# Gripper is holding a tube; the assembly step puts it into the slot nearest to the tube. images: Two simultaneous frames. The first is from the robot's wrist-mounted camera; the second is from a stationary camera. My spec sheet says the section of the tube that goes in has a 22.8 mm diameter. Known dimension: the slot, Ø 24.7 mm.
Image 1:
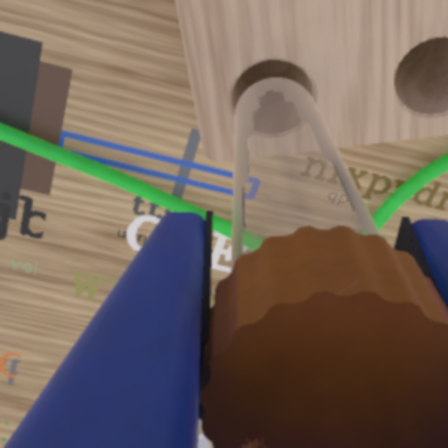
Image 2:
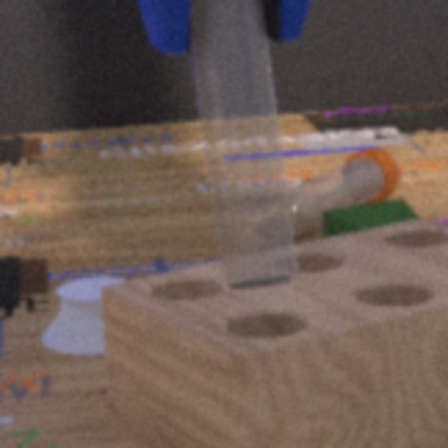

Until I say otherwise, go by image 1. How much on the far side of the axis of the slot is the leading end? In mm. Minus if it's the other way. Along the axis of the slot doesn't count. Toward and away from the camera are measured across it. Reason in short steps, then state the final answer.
Image 1: leading end at [275, 116], slot at [273, 99]
Image 2: leading end at [261, 282], slot at [265, 324]
Let g be the gap along the axis, d the offset away from image 1's camera, and s the offset to the right in image 1
s ≈ -0.2 mm
In image 1 it looks 4.9 mm out along the axis: 0.44 g + 0.9 d = 4.9
In image 2 it looks 12.8 mm out along the axis: 0.95 g - 0.25 d + 0.18 s = 12.8
Solving: g = 13.2 mm, d = -1.0 mm
Answer: -1.0

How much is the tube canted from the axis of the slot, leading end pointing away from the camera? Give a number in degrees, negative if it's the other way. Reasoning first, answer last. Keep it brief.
Leading end at [275, 116]
50 mm back along its center line: [292, 192]
If it were straight, that would be at [296, 232]
The difference has a component of 37.8 px towards the camera
At about 4.17 px/mm, that's 37.8 / 4.17 = 9.1 mm
Its back end leans asin(9.1 / 50) = 10° that way, so its leading end points away from the camera
Answer: 10
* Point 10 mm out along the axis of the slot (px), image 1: [275, 114]
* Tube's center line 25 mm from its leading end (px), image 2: [250, 200]
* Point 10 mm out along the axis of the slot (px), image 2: [264, 293]
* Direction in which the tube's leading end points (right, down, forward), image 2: [0.15, 0.98, 0.14]
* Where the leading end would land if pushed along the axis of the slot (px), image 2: [263, 323]
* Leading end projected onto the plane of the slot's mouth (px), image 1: [271, 96]
